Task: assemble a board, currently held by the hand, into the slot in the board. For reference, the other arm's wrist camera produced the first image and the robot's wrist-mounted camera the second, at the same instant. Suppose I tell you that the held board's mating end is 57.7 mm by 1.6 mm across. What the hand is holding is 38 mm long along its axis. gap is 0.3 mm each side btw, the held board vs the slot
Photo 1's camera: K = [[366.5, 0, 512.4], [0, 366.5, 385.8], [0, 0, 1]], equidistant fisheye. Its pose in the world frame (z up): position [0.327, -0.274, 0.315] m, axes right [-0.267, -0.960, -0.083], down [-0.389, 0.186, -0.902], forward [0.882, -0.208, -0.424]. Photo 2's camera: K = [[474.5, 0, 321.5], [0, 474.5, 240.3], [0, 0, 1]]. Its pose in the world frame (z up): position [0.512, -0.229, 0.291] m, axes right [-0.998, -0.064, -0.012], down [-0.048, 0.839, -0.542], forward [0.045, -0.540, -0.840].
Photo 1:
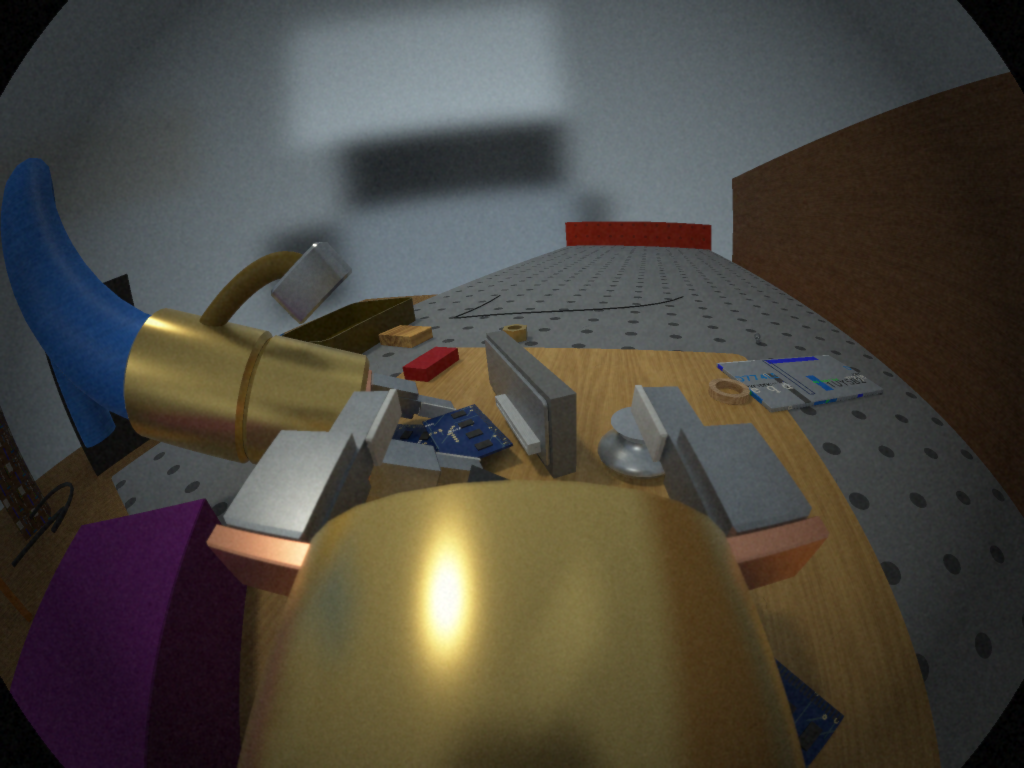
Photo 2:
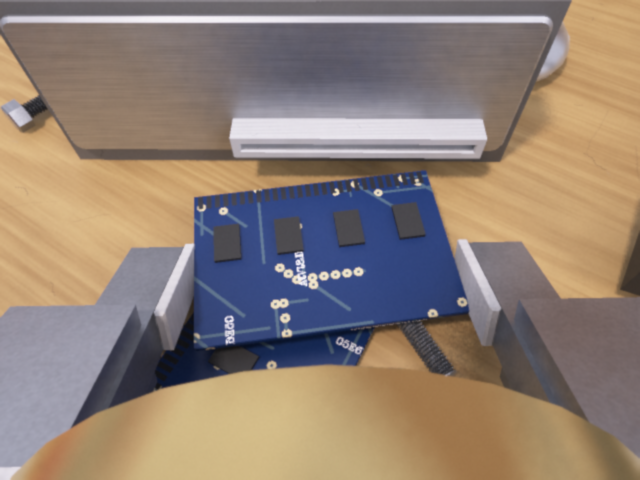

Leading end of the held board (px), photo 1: (492, 422)
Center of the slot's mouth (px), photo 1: (509, 422)
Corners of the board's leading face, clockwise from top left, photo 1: (475, 404), (512, 442), (512, 445), (475, 406)
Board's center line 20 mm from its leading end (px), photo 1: (462, 433)
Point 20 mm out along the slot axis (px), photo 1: (477, 430)
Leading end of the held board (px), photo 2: (311, 184)
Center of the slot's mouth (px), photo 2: (357, 148)
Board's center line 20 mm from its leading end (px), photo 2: (322, 254)
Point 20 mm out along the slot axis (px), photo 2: (359, 213)
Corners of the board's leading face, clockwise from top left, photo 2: (197, 196), (422, 170), (421, 174), (198, 200)
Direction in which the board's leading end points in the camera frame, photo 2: [-0.14, -0.85, 0.51]
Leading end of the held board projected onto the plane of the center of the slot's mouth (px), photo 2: (312, 159)
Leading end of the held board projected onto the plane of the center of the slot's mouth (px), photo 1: (505, 419)
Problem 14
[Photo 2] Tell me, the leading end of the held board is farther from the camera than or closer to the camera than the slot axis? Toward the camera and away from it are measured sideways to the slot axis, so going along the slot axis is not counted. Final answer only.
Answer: Farther
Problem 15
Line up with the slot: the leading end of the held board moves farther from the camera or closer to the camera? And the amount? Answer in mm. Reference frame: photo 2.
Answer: 4 mm closer
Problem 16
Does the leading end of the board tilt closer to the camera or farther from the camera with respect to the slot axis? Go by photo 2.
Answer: Closer
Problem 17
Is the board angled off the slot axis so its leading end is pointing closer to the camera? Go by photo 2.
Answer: Yes
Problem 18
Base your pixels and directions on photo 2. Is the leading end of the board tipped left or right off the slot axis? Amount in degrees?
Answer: 9° left
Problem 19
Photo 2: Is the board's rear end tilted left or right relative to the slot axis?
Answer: Right
